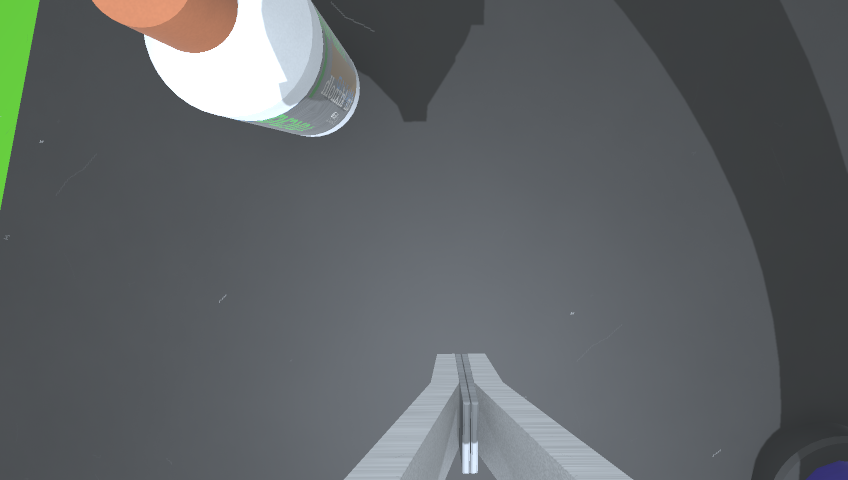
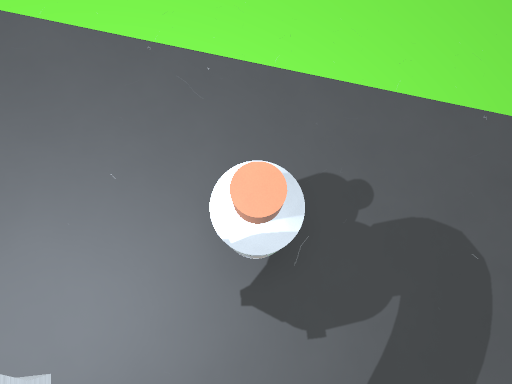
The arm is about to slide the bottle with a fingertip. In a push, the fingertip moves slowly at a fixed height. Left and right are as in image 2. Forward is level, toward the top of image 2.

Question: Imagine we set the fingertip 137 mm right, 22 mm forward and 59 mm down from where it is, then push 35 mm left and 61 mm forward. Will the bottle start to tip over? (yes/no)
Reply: yes
